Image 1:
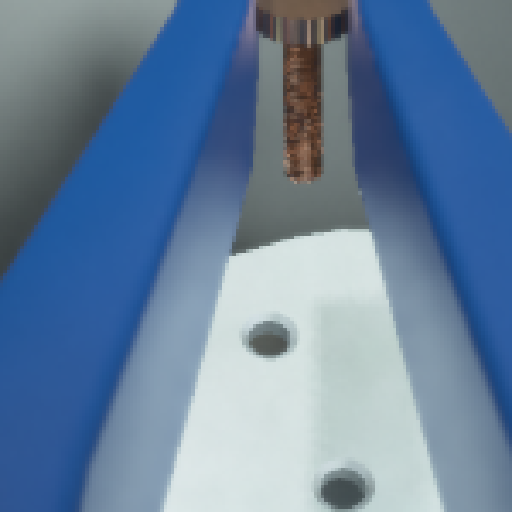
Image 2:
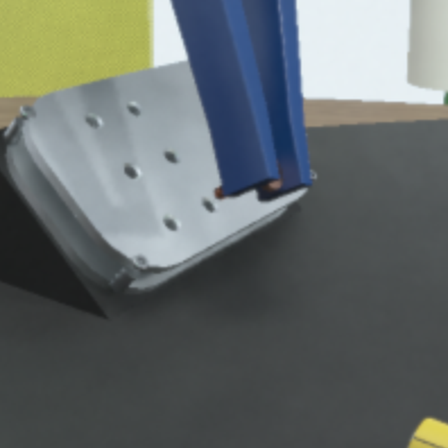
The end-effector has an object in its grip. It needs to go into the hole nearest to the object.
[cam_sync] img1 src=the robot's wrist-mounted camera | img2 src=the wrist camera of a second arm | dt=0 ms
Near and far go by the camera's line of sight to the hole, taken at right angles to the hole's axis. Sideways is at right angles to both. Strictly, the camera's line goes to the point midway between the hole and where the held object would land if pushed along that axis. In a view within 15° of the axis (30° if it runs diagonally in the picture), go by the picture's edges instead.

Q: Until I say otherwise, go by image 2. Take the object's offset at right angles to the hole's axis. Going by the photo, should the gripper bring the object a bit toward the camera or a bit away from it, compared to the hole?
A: A bit away from the camera, 5.4 mm.
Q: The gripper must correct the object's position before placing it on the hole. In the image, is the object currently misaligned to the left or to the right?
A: To the right
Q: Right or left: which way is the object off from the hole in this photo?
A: It's off to the right.
